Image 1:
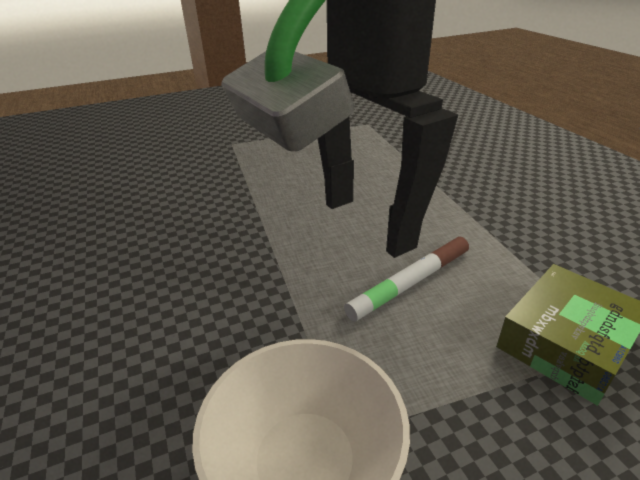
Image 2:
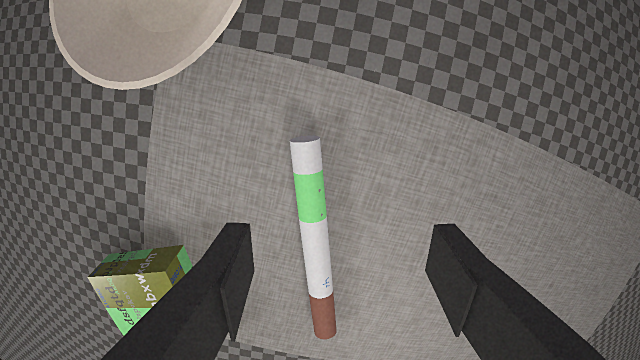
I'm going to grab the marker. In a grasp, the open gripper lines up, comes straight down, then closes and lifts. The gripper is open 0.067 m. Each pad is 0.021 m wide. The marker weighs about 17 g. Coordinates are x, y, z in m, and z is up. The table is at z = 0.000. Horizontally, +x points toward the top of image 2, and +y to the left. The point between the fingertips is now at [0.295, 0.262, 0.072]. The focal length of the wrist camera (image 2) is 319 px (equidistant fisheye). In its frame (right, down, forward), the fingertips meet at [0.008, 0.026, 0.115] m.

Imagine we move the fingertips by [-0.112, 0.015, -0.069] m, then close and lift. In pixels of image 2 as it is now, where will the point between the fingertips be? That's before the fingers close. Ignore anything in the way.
[310, 326]

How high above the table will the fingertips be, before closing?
0.004 m

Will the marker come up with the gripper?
Yes.

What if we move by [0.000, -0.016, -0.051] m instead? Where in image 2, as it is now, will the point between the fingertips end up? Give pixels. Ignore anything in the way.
[366, 196]

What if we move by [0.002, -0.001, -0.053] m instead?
[336, 191]

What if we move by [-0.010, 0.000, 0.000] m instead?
[341, 270]

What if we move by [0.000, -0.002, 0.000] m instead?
[348, 249]

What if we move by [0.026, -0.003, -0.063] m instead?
[341, 142]

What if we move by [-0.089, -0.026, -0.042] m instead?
[373, 329]
